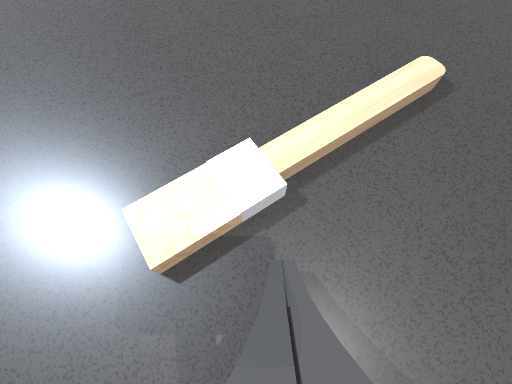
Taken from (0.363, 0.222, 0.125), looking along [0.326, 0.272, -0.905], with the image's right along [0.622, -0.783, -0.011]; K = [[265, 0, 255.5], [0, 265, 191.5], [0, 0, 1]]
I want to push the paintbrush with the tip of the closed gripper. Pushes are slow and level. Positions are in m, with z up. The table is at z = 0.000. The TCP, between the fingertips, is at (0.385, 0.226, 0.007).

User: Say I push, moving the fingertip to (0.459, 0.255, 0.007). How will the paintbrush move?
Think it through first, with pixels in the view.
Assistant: The push goes from (281, 265) to (318, 126).
In the view, it goes mostly up.
The center of mass is at (288, 154).
The push's line passes right of the center of mass.
Pushing up, right of the center of mass, turns it counterclockwise.
Answer: It slides, and turns counterclockwise by about 10° (seen from above).

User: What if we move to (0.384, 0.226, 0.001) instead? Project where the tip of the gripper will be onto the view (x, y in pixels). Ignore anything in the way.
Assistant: (281, 270)

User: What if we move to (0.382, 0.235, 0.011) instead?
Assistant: (261, 257)
